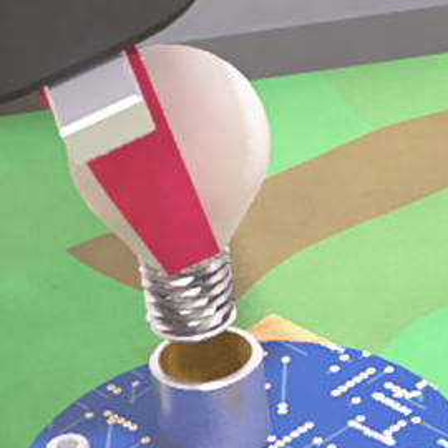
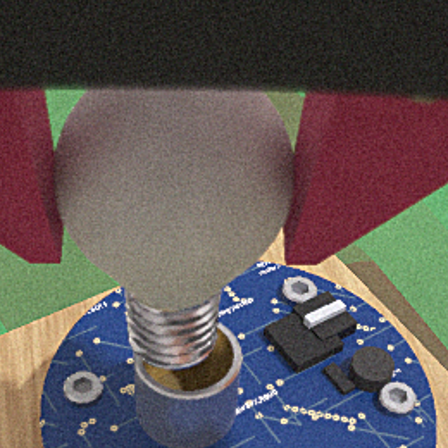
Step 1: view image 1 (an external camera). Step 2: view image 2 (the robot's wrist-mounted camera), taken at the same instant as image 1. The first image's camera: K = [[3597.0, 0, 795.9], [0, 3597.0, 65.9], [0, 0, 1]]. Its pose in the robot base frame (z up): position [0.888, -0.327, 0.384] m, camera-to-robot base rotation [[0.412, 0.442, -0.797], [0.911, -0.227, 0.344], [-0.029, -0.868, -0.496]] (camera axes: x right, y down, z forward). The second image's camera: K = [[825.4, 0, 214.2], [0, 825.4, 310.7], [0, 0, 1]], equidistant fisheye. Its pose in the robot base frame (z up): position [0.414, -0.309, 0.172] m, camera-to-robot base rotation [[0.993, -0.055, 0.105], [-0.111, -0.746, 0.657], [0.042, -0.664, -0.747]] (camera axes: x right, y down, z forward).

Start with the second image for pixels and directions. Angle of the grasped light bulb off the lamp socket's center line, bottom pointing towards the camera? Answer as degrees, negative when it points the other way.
0

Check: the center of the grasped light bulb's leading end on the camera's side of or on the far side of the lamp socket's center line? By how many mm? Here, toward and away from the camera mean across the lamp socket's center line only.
1.0 mm to the camera's side

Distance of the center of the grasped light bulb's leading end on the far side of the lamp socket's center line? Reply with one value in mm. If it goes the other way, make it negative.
-1.0

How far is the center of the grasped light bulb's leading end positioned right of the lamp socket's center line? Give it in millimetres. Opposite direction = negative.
-2.4

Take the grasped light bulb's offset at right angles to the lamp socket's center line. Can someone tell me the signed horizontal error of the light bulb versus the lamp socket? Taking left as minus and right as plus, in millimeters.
-2.4 mm

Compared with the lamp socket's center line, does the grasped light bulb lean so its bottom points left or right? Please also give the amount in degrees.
0°
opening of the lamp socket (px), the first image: (205, 355)
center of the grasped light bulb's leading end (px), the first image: (192, 319)
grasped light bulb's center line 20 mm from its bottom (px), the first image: (177, 210)
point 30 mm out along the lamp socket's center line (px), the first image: (183, 191)
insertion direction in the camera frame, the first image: [0.03, 0.87, 0.50]
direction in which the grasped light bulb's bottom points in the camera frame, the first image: [0.03, 0.87, 0.50]
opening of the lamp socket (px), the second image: (187, 353)
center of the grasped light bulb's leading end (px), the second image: (172, 336)
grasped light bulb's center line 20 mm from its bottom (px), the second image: (173, 241)
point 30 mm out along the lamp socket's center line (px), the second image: (191, 211)
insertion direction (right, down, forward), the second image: [-0.04, 0.66, 0.75]
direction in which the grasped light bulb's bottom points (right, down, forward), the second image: [-0.04, 0.66, 0.75]
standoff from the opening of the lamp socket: 5.4 mm
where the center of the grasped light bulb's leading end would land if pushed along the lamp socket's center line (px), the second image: (172, 358)
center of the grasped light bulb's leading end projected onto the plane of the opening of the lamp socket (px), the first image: (196, 348)

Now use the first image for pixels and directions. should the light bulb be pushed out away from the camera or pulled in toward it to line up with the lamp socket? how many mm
pulled in toward the camera, 2.3 mm

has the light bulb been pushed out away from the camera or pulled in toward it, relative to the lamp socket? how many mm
pushed out away from the camera, 2.3 mm
